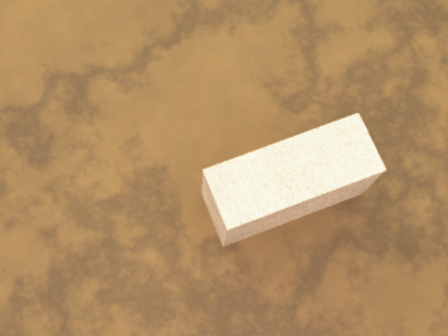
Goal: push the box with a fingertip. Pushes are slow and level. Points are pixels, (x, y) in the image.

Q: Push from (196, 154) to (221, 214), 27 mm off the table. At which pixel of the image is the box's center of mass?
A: (287, 182)

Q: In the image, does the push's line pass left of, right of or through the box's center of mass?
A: Left of it

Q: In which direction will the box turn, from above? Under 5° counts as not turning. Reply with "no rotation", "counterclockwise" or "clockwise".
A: counterclockwise
